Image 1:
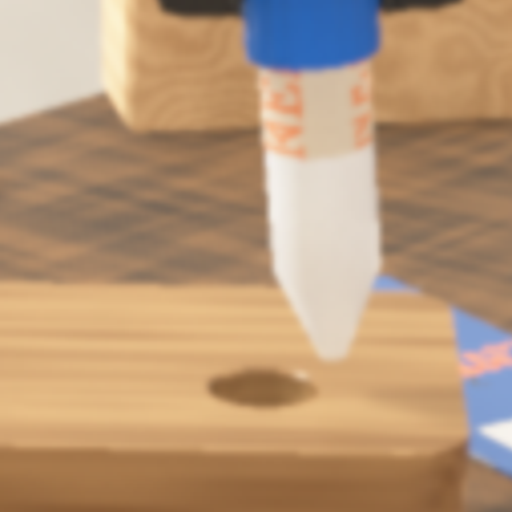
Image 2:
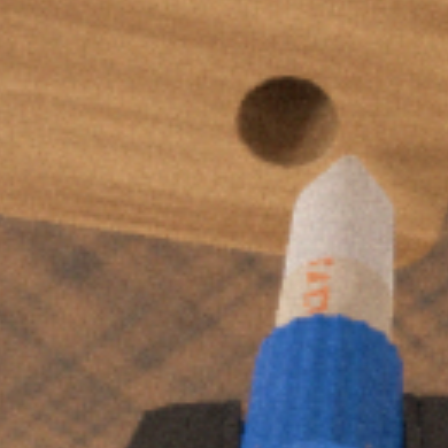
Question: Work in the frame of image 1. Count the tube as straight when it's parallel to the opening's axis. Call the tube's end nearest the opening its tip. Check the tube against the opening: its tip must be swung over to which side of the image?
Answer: Left
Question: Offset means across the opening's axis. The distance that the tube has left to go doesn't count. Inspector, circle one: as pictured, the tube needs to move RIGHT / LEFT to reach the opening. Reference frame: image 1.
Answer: Left
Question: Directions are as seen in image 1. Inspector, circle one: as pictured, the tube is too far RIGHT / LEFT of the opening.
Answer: Right
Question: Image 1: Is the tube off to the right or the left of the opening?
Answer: It's off to the right.
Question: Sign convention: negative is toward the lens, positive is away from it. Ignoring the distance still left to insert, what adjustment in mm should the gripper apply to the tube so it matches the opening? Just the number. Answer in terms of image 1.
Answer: 1.3
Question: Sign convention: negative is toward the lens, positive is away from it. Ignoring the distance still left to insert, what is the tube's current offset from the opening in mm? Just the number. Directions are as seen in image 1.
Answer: -1.3
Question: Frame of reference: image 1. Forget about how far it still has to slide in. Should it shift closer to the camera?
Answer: No
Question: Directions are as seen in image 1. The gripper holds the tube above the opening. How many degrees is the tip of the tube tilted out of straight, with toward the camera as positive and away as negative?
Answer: -3°
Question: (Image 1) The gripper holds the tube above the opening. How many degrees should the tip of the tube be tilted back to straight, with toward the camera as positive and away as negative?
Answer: +3°
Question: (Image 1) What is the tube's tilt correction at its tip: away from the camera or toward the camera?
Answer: The tip needs 3° toward the camera.
